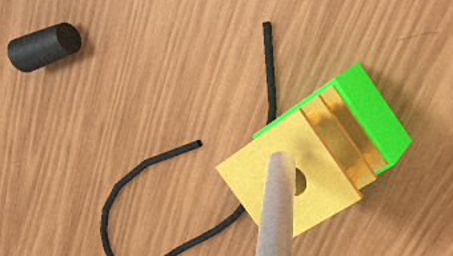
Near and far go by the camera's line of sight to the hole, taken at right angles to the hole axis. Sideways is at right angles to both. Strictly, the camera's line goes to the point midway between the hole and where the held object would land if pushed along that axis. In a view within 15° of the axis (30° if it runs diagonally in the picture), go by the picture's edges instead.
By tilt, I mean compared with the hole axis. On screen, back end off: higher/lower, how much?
Lower, 21°
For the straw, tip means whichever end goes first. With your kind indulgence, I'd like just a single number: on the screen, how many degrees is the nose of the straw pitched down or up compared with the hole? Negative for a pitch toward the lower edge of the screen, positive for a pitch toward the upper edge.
+21°
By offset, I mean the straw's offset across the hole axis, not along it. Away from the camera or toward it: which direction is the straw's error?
Toward the camera.
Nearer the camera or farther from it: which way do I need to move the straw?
Farther from it.
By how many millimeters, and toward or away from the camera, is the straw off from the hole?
6.8 mm toward the camera.
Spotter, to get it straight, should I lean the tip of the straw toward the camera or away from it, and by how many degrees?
Toward the camera, 10°
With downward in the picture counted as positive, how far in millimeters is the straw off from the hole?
-6.1 mm
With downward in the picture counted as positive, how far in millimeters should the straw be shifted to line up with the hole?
+6.1 mm
